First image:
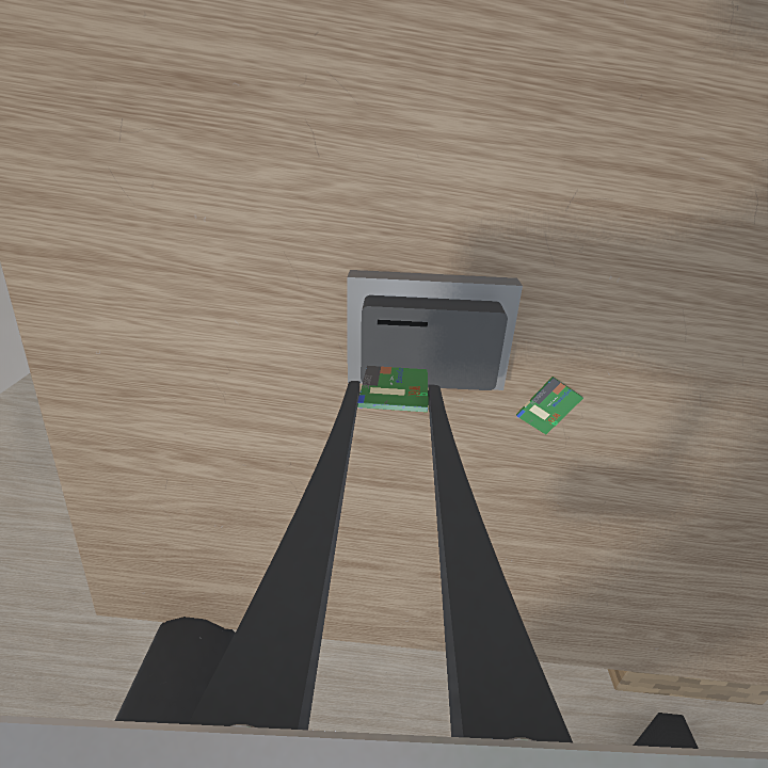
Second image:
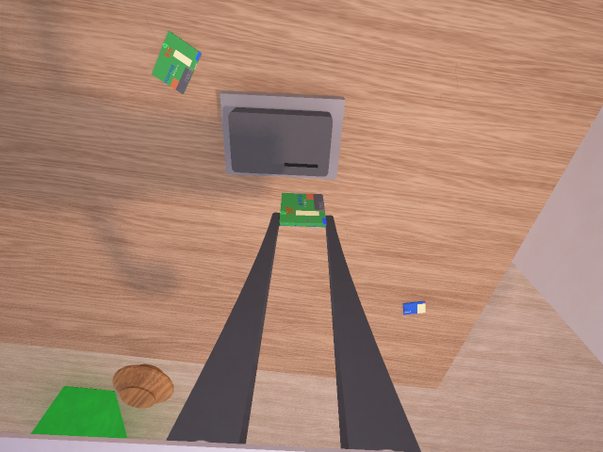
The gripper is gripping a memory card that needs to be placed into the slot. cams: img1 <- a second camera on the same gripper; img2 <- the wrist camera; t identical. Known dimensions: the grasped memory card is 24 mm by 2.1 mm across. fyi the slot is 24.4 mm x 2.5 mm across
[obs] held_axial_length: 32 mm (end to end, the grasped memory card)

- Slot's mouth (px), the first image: (402, 323)
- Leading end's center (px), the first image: (397, 369)
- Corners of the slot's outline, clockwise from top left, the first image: (377, 319), (427, 322), (427, 327), (377, 324)
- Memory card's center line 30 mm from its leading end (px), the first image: (393, 404)
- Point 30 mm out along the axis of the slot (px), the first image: (402, 349)
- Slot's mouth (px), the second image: (301, 165)
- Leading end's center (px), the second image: (302, 194)
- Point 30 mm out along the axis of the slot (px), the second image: (300, 181)
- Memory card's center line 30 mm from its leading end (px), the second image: (302, 222)
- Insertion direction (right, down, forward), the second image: [0.02, -0.51, 0.86]
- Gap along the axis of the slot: 49.7 mm
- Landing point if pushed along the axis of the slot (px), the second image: (303, 165)
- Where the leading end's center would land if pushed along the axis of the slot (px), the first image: (398, 323)
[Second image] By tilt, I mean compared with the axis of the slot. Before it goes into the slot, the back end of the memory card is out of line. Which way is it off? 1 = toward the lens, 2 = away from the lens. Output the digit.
2
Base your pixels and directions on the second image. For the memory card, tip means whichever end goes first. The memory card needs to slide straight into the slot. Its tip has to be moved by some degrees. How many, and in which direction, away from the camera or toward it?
3 degrees, away from the camera.
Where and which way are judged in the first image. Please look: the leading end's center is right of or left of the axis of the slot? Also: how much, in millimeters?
Left, 1.9 mm
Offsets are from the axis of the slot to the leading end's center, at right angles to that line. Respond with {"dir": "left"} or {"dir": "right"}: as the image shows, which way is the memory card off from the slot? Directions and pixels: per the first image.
{"dir": "left"}
